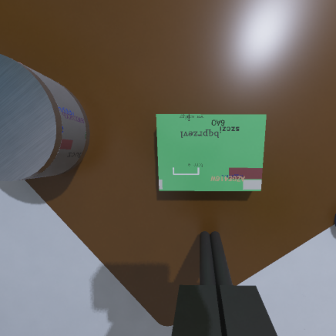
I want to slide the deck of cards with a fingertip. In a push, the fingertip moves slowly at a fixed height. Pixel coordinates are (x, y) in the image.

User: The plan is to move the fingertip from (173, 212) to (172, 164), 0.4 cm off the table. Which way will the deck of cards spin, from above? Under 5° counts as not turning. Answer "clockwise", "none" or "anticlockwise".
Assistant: clockwise
